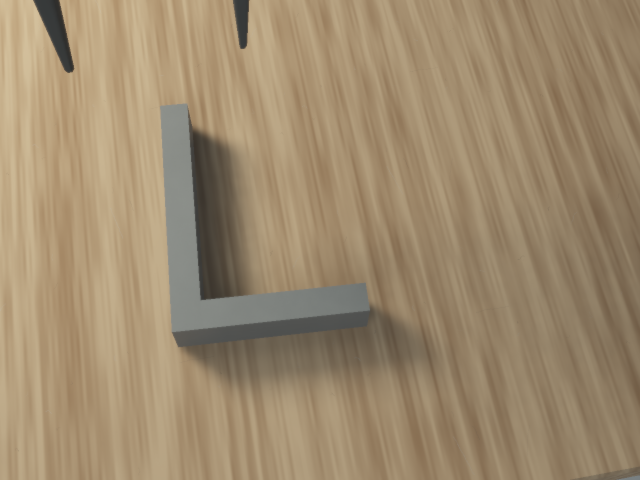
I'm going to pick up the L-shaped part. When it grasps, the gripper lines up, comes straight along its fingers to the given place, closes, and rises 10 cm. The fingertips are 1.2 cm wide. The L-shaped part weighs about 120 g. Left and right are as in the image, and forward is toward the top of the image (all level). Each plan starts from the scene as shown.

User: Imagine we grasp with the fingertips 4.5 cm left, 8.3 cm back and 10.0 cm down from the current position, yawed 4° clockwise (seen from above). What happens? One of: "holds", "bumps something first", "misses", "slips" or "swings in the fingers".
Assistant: bumps something first

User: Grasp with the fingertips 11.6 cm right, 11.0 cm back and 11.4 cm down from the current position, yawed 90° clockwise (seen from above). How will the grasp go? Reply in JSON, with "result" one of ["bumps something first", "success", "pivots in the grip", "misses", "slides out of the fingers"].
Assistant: {"result": "bumps something first"}

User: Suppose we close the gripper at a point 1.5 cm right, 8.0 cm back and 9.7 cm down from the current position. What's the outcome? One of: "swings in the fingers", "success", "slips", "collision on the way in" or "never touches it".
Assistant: success

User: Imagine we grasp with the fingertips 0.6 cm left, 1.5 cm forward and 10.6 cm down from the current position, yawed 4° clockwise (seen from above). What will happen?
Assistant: It's held firmly, and lifts cleanly.

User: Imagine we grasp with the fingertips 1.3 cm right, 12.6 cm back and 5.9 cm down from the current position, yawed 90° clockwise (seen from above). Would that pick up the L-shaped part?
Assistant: No

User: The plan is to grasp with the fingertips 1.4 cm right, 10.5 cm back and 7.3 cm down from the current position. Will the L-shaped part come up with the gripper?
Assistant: No.

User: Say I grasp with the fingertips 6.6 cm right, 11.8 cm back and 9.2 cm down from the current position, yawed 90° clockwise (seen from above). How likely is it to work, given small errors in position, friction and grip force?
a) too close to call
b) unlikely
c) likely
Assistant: c

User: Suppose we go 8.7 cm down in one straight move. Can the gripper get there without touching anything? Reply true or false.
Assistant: true

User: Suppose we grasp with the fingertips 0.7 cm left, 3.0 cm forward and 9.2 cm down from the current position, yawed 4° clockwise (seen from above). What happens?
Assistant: A finger catches its edge, and pushes it aside.

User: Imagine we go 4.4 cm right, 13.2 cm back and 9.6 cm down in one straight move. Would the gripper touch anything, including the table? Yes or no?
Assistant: Yes

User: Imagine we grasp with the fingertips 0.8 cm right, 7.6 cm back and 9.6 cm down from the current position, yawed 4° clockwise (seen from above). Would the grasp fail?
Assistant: No.

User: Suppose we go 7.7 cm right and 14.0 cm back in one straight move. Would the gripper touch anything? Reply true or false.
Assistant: false

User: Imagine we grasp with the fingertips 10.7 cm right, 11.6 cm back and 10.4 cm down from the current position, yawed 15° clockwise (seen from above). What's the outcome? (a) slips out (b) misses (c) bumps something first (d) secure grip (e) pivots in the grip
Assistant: c
